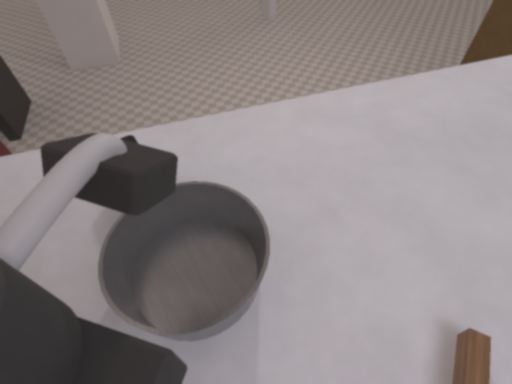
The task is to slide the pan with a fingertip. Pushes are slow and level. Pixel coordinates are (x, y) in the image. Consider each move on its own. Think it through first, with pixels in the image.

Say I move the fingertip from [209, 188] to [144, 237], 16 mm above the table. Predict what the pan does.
Center of mass: [190, 258]
Looking along the push, its line passes 57 mm right of the center of mass.
Pushing on the right turns it counterclockwise.
Answer: It slides, and turns counterclockwise by about 30° (seen from above).

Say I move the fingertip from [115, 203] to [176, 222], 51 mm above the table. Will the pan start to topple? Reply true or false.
Center of mass: [190, 258]
The push is 51 mm up, and the edge of the base is 70 mm past the center of mass.
Tipping takes table friction over about 1.4, and most tables have less.
Answer: false

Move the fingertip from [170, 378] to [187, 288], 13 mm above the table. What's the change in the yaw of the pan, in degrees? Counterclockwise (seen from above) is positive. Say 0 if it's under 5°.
Center of mass: [190, 258]
The line of the push goes through the center of mass.
That leaves almost no lever to turn it.
Answer: 0
